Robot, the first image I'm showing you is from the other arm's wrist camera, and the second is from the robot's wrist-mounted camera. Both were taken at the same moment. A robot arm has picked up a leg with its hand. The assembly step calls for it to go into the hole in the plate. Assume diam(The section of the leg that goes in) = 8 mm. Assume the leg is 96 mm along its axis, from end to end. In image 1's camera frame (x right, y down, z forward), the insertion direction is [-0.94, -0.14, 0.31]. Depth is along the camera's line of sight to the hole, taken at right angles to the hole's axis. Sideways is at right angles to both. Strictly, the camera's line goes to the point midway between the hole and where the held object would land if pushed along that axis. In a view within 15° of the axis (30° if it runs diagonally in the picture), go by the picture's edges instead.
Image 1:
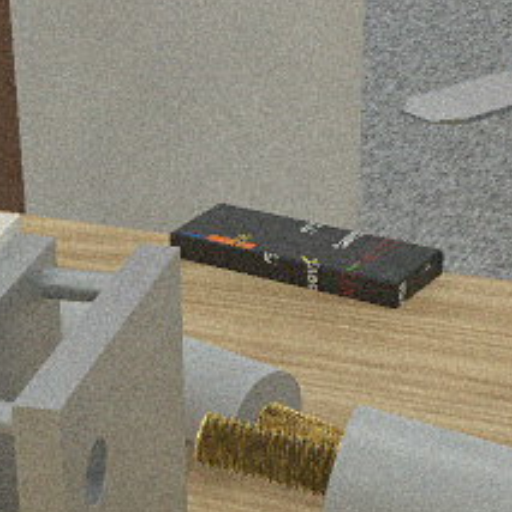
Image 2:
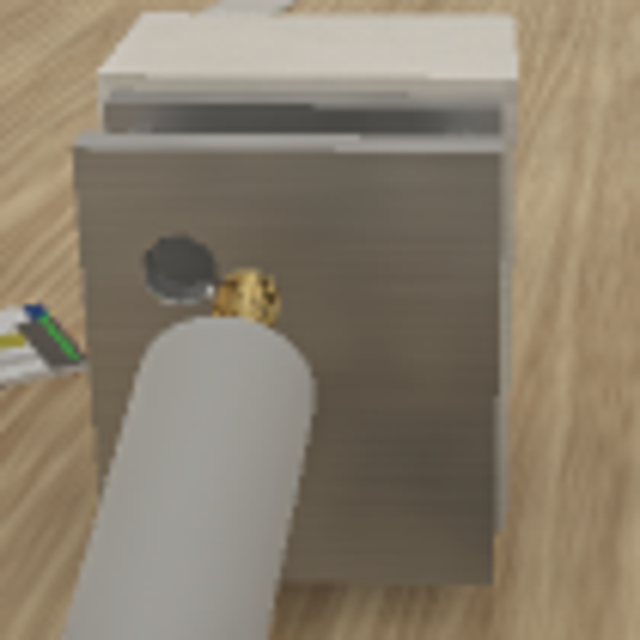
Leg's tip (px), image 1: (201, 436)
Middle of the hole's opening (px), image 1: (97, 472)
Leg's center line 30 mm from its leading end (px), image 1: (404, 492)
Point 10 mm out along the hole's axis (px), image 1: (164, 481)
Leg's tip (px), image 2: (249, 296)
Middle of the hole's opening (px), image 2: (179, 270)
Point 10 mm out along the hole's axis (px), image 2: (167, 299)
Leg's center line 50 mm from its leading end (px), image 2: (185, 558)
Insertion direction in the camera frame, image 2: [0.04, -0.39, 0.92]
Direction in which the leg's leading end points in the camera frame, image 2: [0.05, -0.53, 0.85]
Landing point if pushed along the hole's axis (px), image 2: (261, 260)
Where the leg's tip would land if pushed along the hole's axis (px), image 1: (120, 427)
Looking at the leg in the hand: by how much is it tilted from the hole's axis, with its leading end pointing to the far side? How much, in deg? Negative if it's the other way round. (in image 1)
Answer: -4.1
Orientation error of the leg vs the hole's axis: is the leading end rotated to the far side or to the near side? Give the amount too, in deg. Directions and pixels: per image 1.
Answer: Near side, 4.1°
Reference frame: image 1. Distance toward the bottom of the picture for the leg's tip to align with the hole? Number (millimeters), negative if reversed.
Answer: 6.9
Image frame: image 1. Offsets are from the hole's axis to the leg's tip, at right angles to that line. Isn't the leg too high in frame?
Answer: Yes
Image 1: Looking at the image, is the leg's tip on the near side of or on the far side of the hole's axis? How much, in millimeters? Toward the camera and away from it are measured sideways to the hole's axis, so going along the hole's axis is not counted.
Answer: Far side, 8.5 mm
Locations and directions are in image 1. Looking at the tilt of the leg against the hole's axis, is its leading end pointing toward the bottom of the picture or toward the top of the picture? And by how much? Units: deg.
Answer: Up, 8.4°
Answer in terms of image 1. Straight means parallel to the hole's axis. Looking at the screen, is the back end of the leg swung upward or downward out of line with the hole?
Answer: downward
